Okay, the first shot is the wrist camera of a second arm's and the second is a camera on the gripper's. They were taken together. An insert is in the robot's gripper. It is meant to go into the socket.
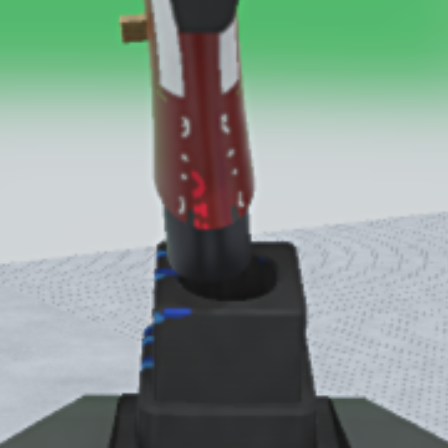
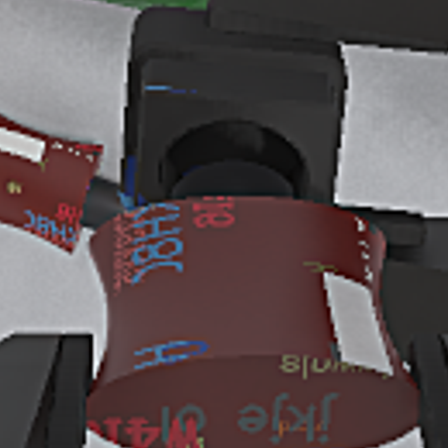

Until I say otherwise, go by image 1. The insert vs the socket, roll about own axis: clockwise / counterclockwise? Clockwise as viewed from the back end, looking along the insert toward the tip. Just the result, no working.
Counterclockwise
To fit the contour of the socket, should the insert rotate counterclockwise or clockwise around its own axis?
Clockwise
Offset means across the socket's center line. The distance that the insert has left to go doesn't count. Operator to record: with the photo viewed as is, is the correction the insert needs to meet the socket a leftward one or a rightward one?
Rightward
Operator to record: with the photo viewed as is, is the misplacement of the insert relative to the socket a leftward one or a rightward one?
Leftward
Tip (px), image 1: [209, 258]
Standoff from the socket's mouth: 1.5 mm
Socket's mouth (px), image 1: [228, 272]
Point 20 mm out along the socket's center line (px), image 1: [233, 77]
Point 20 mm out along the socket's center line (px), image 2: [237, 259]
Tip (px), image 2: [232, 200]
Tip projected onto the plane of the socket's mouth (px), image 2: [232, 194]
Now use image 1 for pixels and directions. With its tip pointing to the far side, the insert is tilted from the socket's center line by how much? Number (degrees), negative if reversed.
2
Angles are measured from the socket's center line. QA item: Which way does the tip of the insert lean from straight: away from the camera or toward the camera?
The tip leans 2° away from the camera.
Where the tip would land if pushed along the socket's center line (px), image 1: [209, 272]
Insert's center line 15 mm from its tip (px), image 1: [198, 115]
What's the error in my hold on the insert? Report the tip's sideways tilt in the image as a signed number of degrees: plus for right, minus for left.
5°
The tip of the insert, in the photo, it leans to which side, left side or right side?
right
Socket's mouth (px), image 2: [234, 175]
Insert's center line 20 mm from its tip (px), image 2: [244, 307]
